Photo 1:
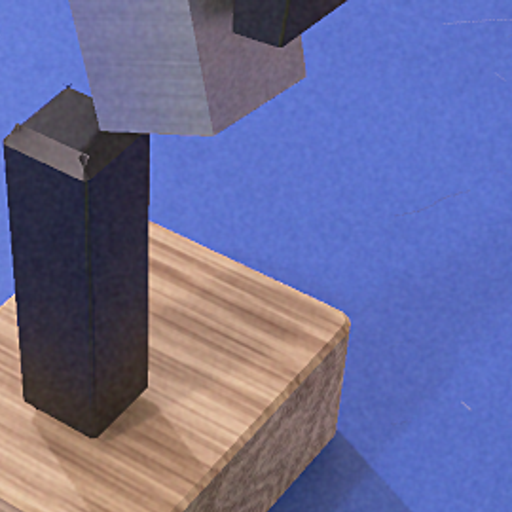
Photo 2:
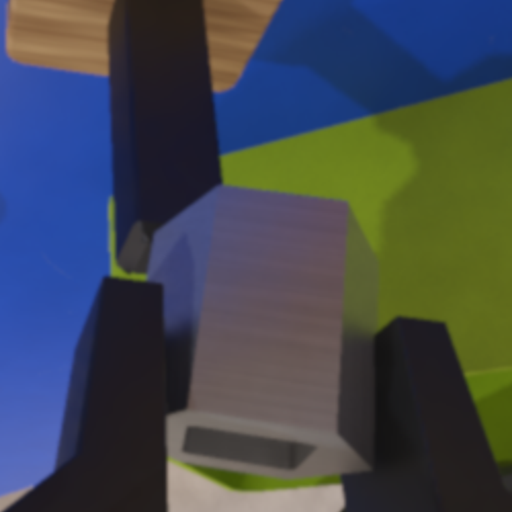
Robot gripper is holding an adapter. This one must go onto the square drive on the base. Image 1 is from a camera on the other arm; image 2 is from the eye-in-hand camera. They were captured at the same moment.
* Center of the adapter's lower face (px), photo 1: (193, 75)
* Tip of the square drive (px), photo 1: (75, 119)
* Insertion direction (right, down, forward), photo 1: [0.06, 0.64, 0.76]
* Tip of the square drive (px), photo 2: (170, 261)
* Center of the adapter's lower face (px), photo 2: (265, 245)
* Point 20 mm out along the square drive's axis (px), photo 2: (180, 406)
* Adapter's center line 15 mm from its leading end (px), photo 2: (253, 360)
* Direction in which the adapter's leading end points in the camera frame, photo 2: [0.17, -0.91, 0.39]
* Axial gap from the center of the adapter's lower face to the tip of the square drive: 2.8 mm
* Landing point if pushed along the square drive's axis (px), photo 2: (262, 225)
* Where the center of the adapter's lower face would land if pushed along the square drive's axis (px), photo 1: (192, 95)
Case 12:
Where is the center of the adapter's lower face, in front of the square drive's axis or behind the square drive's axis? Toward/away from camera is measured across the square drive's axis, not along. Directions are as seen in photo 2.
In front
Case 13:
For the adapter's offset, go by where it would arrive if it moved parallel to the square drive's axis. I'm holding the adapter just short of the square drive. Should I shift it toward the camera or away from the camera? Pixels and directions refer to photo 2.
I should shift it away from the camera.
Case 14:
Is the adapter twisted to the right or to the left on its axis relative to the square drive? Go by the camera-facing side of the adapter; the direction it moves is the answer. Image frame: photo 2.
Left
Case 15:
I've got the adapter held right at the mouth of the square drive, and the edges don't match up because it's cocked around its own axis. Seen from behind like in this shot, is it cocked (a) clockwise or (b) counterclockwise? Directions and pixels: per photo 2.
b
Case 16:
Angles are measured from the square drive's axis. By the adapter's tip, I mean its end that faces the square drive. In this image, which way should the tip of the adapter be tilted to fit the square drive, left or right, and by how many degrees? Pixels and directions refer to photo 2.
Left, 12 degrees
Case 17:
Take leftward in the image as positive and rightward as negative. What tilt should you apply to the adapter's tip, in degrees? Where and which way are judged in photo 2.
12°
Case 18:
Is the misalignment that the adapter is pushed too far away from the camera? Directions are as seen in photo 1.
Yes
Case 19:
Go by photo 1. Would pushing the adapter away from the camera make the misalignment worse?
Yes
